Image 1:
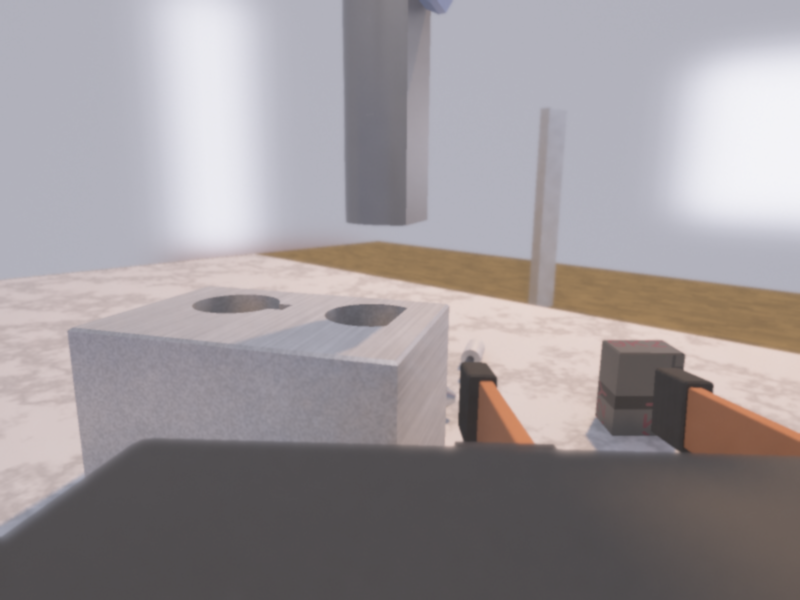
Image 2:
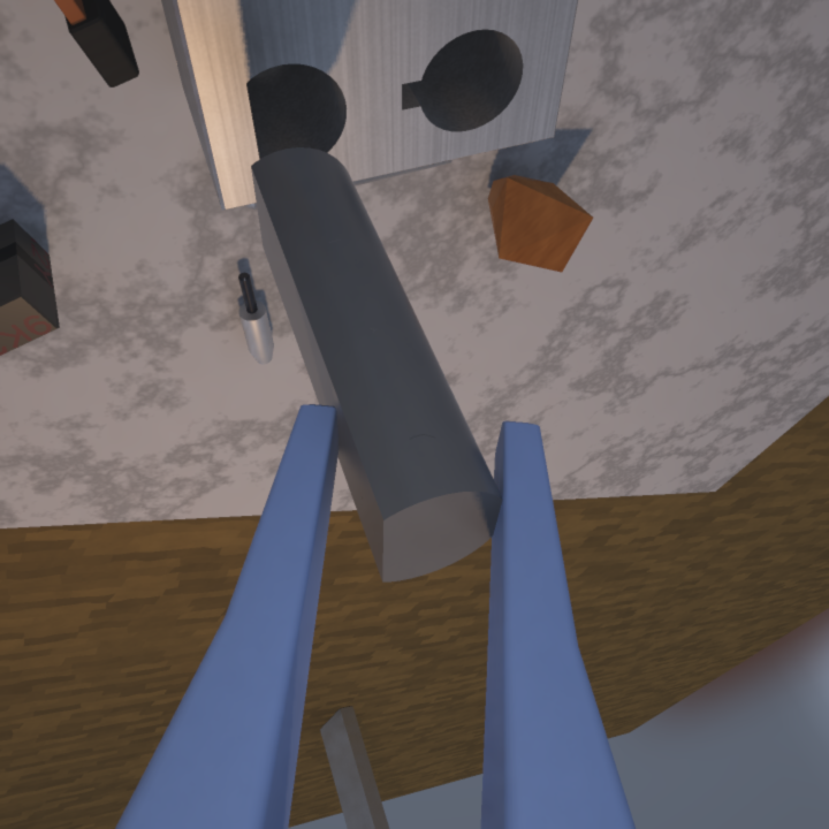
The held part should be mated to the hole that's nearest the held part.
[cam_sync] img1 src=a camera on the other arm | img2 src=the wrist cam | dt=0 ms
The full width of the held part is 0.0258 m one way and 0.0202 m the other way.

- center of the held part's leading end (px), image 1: (391, 221)
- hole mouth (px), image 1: (371, 314)
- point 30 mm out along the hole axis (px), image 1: (371, 210)
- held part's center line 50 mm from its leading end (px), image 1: (392, 26)
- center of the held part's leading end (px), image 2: (292, 201)
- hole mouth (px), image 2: (288, 120)
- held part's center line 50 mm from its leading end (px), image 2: (367, 386)
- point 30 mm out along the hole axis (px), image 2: (325, 206)
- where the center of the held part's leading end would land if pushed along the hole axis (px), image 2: (261, 123)
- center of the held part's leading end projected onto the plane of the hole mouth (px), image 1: (391, 316)
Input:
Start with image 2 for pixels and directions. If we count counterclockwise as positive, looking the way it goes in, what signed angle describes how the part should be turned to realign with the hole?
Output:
2°
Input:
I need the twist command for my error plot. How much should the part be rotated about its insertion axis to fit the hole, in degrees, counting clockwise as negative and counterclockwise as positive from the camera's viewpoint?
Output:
2°
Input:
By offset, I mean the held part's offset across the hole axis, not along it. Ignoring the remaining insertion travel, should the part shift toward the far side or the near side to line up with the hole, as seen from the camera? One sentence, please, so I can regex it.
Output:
It should shift toward the far side.
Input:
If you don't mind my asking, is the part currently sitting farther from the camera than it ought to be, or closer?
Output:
closer
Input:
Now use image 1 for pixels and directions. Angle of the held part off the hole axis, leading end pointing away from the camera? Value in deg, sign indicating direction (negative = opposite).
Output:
0
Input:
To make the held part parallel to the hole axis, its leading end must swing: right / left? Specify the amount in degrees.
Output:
0°
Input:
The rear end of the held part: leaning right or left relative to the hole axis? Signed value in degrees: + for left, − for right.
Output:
0
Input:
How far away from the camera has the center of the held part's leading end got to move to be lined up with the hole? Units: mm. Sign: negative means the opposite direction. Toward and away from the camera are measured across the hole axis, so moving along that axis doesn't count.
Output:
2.4
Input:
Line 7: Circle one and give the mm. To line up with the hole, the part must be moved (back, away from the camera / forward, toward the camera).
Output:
Back, away from the camera, 2.4 mm
